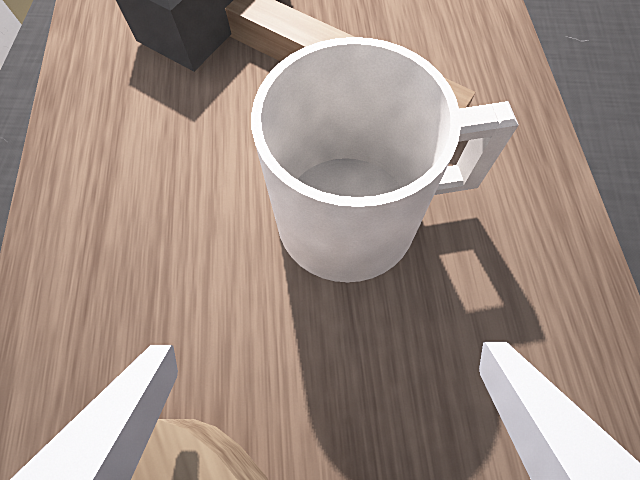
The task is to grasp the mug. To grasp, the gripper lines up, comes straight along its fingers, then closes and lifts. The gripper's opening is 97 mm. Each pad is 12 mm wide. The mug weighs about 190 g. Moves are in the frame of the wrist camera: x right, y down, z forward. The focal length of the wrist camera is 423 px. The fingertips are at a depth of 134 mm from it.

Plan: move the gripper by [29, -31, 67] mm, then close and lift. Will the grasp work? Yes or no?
No

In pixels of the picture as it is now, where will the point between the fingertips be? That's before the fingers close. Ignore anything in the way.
[385, 252]

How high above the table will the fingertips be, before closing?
18 mm
